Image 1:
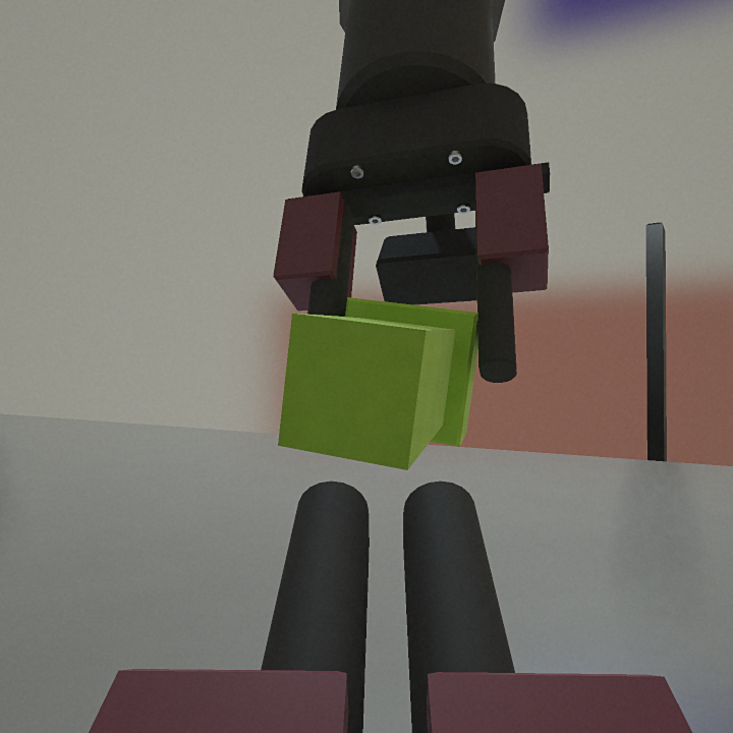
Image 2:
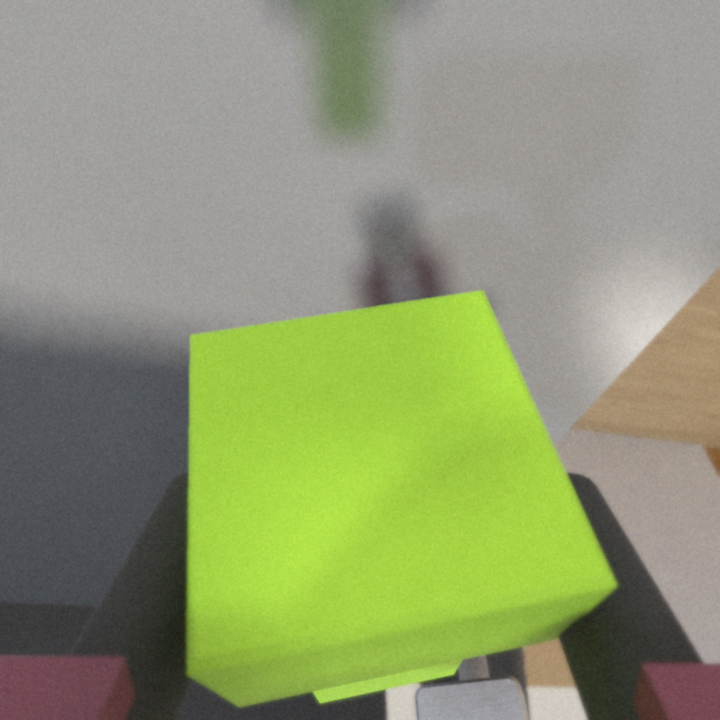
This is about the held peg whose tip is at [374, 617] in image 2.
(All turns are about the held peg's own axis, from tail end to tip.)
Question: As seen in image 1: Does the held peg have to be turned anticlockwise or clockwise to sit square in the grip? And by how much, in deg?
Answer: 11 degrees anticlockwise
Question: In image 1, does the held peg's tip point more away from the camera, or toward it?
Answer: Toward
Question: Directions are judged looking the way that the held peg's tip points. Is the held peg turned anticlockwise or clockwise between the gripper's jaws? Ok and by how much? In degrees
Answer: 11 degrees anticlockwise
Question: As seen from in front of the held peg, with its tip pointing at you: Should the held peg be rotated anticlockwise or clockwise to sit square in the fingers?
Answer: Anticlockwise
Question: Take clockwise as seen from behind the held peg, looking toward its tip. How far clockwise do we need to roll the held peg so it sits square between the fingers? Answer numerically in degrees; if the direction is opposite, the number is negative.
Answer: +11
